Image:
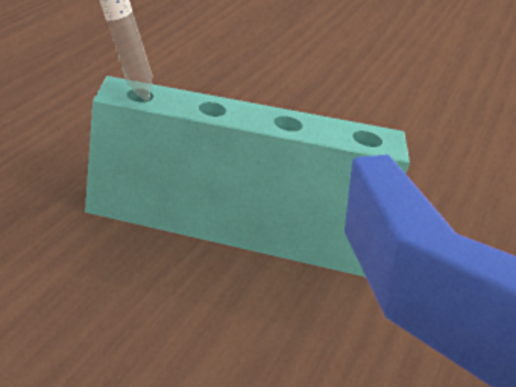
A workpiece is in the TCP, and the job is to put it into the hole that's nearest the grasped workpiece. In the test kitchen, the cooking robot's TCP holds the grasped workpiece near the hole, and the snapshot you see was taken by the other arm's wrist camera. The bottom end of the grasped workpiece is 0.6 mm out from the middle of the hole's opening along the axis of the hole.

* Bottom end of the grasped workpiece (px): (146, 99)

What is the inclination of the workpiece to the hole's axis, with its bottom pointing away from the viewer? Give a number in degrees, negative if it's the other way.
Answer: -6.4

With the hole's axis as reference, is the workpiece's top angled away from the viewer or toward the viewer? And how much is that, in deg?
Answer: Away, 6.4°
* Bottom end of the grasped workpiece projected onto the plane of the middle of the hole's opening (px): (146, 101)

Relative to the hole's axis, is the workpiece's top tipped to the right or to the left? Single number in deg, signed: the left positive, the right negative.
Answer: 22.6

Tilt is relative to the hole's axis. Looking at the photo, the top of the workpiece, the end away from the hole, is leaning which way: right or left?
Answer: left
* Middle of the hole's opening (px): (140, 95)

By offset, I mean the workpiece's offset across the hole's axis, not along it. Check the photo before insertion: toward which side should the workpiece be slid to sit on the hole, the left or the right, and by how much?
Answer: The left, 2.8 mm

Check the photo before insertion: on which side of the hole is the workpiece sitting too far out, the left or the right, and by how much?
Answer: The right, 2.8 mm

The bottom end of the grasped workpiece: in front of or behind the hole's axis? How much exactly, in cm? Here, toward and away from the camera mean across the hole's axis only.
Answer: In front, 0.43 cm

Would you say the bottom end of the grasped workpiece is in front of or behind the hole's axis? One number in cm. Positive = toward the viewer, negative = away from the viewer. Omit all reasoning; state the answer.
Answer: 0.43
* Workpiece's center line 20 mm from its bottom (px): (132, 56)
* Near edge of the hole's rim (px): (139, 102)
